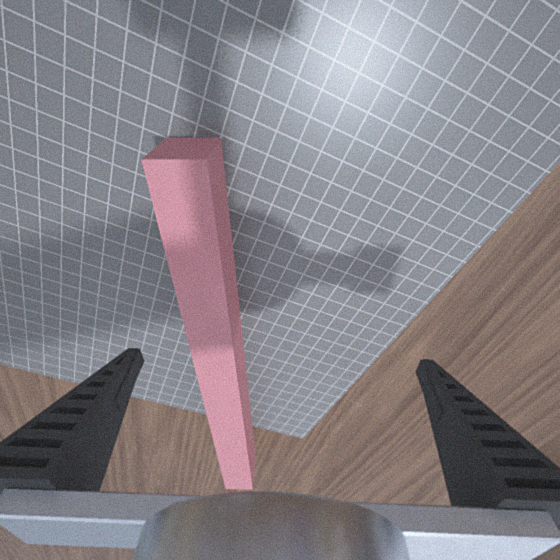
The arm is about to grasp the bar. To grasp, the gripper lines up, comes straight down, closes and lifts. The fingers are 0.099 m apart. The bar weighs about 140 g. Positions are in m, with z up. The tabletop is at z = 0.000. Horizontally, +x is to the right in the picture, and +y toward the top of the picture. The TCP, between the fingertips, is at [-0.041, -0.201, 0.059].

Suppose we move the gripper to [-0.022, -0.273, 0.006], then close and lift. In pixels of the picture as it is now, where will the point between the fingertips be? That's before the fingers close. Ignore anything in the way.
[312, 367]

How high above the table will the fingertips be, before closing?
0.006 m

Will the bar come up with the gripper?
No.

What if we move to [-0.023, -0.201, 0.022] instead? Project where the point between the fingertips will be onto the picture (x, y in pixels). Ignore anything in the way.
[322, 296]

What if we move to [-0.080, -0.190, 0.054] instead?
[168, 326]

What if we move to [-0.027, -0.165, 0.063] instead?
[326, 289]

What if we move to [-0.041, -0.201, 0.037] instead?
[281, 317]

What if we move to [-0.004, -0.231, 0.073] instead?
[375, 442]

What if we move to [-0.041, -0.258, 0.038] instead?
[281, 399]

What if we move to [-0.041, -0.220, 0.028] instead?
[281, 334]

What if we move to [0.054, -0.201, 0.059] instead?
[547, 366]
